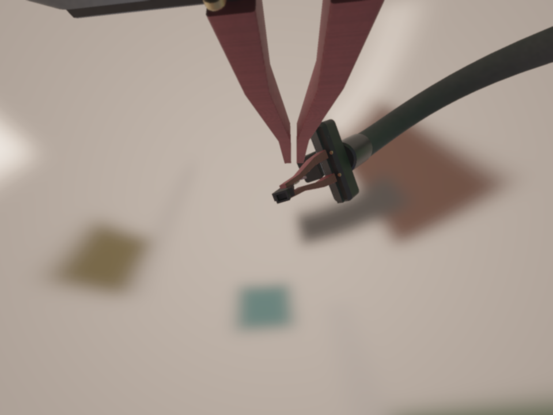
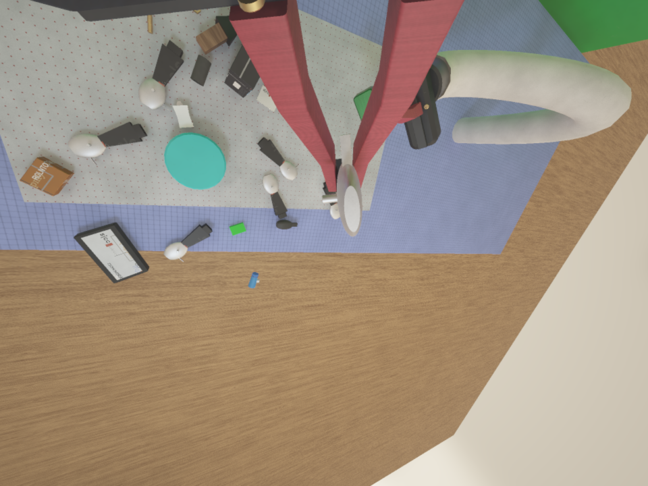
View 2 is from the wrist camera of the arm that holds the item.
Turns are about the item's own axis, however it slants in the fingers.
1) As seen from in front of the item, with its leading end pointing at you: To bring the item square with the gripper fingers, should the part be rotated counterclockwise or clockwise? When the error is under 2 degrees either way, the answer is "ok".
Counterclockwise
